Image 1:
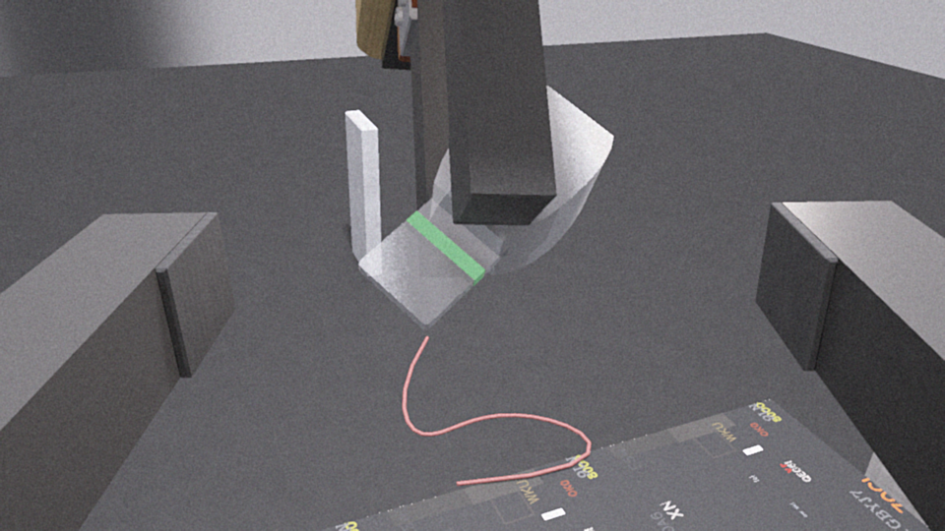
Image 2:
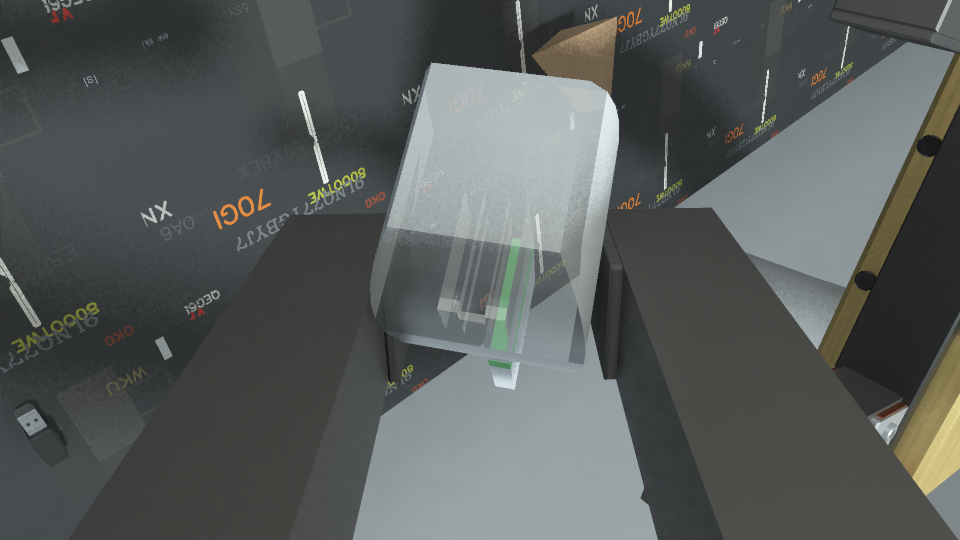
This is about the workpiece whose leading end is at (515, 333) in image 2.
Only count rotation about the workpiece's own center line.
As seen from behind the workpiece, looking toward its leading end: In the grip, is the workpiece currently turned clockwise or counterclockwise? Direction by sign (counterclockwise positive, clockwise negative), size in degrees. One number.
-11.7
